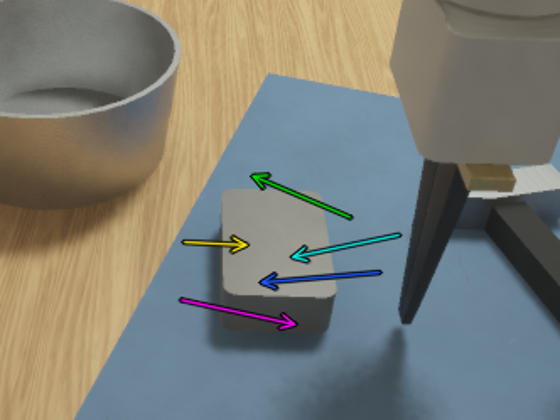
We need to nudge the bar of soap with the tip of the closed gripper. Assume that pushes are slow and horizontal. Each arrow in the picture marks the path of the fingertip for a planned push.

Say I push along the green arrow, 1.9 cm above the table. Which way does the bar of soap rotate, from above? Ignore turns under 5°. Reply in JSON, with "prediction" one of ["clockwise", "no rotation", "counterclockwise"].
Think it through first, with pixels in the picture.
The push goes from [350, 217] to [253, 176].
In the picture, it goes mostly left.
The center of mass is at [273, 257]. Projected to the push's height, it's at [274, 247].
The push's line passes above the center of mass.
Pushing left, above the center of mass, turns it counterclockwise.
Answer: {"prediction": "counterclockwise"}
